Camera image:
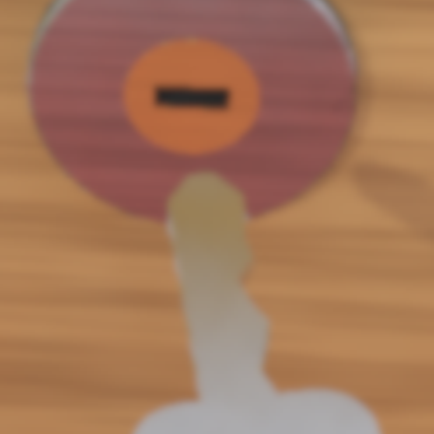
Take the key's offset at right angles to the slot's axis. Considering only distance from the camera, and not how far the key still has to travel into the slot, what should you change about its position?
Move it farther from the camera
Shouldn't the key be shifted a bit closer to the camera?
No
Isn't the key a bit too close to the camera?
Yes
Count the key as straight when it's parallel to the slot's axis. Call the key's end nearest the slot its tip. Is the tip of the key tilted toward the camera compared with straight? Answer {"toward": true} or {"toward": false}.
{"toward": true}
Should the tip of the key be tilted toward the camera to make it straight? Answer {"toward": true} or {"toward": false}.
{"toward": false}
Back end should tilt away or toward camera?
toward
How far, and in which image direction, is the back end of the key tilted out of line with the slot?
10° to the right
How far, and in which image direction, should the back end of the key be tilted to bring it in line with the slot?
10° to the left
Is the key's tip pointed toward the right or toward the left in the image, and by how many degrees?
Toward the left, 10°
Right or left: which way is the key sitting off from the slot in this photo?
right
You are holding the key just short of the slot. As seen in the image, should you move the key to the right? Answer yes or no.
No
